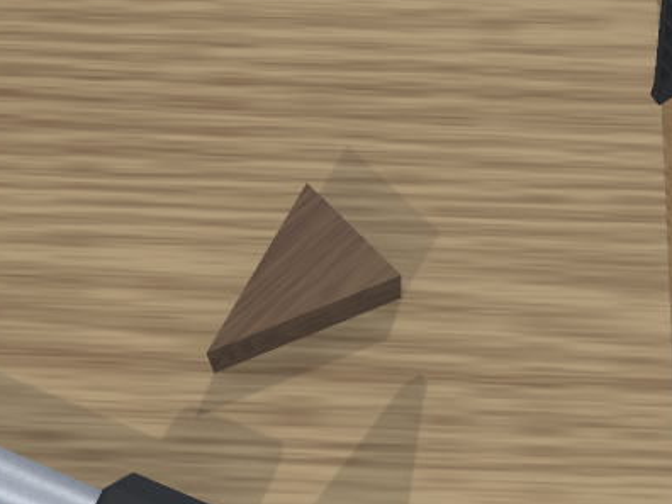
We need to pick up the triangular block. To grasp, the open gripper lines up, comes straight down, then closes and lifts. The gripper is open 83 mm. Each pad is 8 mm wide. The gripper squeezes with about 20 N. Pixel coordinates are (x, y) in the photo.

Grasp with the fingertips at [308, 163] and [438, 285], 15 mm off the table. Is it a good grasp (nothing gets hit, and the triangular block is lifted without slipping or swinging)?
No.
